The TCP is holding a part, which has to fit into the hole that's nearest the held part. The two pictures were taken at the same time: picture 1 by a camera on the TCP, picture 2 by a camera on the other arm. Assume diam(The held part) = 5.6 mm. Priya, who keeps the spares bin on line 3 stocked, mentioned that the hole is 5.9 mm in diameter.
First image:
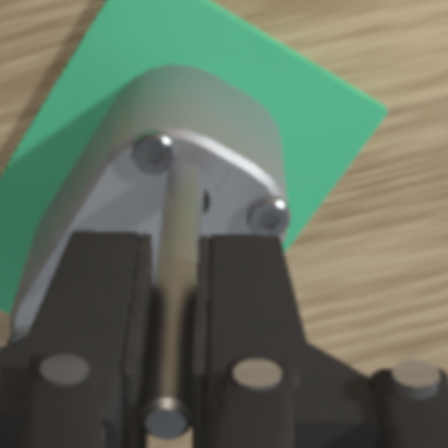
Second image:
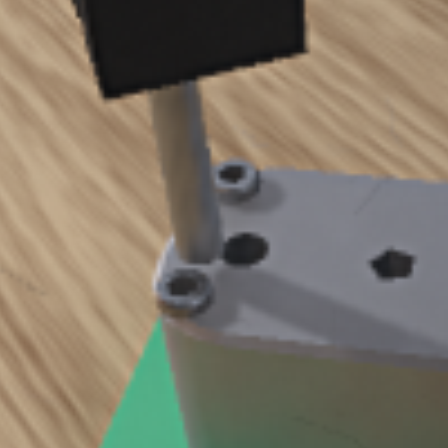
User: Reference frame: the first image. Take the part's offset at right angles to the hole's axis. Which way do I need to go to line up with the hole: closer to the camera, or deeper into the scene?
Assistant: Deeper into the scene.

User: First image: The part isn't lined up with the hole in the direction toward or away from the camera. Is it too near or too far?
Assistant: Too near

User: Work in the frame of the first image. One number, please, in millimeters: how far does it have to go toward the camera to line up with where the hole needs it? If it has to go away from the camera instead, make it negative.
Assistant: -5 mm

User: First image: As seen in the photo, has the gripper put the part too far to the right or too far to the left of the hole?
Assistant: It has put it too far to the left.

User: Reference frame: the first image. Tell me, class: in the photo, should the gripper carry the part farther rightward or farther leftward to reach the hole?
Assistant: It should carry it farther rightward.
